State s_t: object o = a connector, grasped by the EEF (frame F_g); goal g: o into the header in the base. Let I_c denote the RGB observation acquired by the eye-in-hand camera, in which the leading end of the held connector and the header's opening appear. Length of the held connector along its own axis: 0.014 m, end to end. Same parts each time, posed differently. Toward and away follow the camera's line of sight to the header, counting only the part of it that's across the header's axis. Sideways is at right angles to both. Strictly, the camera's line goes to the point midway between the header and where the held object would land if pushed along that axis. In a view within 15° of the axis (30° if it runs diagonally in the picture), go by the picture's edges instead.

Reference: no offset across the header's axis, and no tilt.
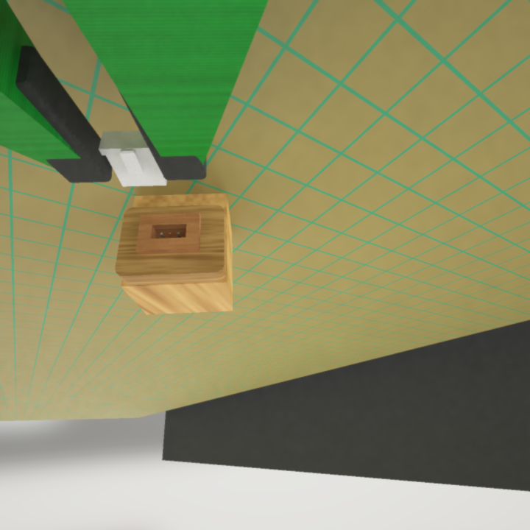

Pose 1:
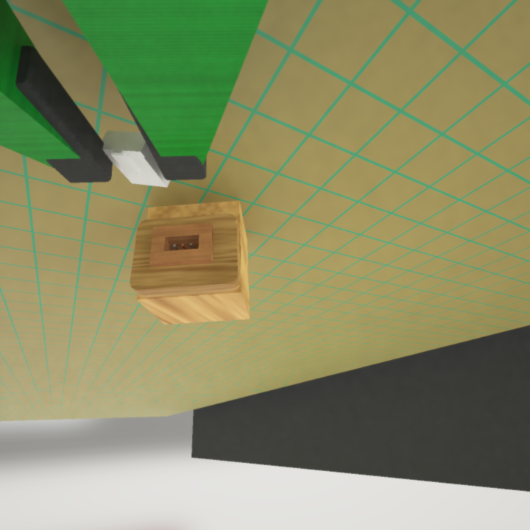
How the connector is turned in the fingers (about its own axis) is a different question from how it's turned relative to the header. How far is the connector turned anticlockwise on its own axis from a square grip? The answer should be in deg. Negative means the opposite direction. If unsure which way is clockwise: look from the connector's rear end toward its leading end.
-19.9

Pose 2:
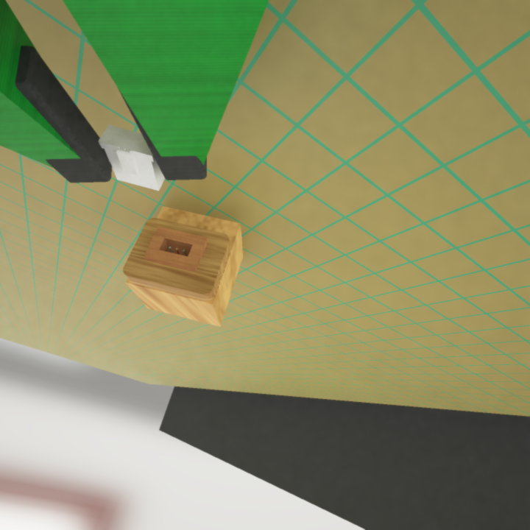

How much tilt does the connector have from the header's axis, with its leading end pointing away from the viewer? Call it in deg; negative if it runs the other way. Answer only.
+3.7

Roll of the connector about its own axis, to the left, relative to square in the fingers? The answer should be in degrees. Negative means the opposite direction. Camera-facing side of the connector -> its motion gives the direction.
+16.3

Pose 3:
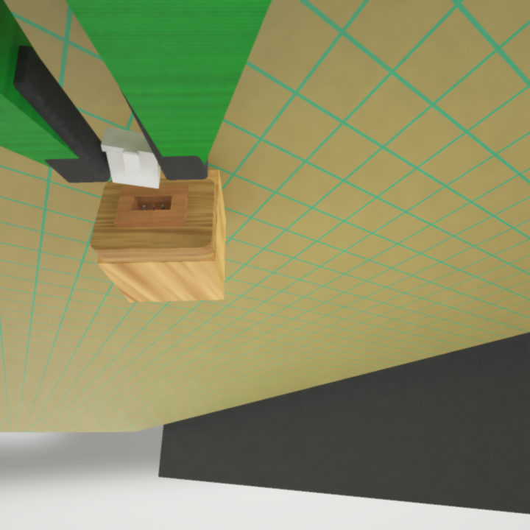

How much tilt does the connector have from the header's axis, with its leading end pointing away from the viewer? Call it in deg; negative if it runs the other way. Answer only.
+9.0

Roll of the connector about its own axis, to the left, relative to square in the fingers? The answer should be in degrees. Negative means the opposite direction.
+1.5

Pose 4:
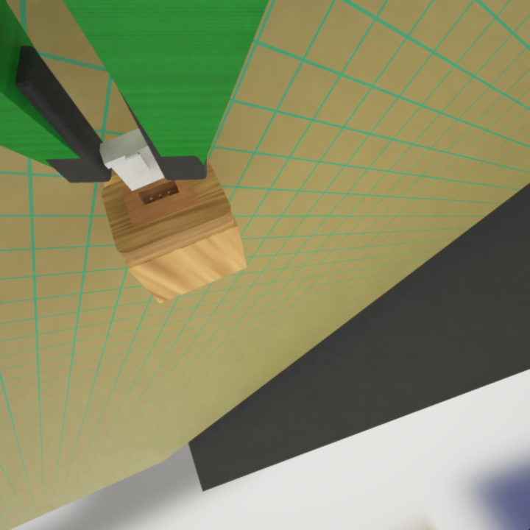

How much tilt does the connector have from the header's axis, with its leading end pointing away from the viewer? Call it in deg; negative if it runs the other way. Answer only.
+8.6

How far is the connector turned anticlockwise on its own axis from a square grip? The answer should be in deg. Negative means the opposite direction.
+21.4

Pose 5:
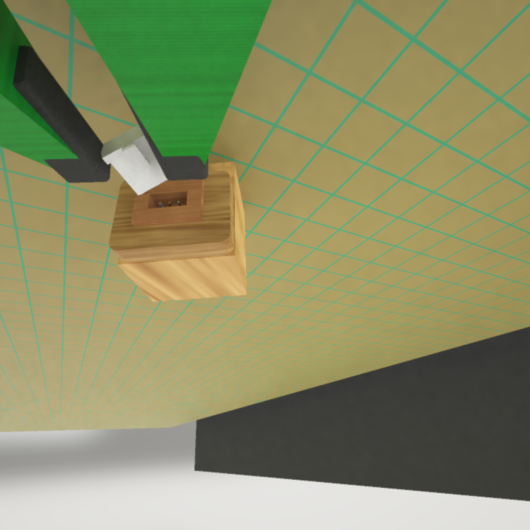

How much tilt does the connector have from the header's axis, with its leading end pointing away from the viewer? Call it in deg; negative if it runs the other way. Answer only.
-9.1

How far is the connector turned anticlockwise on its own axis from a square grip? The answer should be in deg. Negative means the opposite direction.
+20.9

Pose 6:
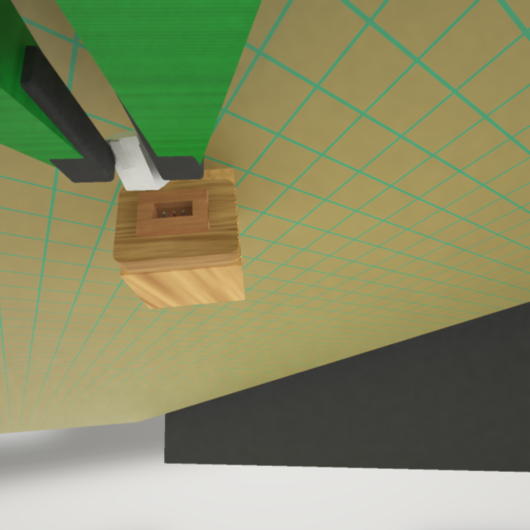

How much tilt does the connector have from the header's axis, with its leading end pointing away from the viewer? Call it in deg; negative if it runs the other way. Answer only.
-30.7

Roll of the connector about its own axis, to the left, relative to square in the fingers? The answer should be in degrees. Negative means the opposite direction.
+27.6

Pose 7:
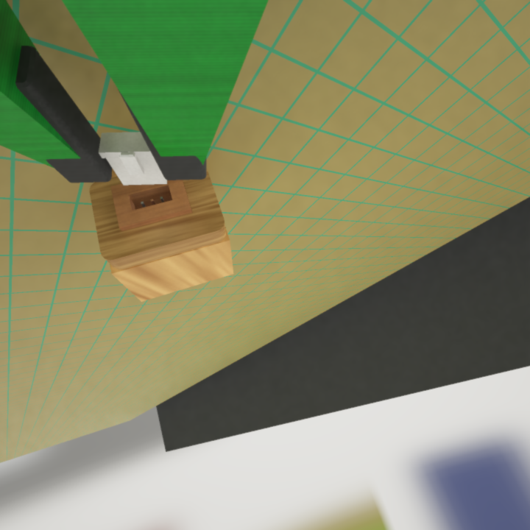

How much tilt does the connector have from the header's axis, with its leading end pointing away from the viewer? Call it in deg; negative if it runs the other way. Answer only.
+0.7

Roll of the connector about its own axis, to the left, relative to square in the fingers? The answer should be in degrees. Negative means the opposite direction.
+0.1
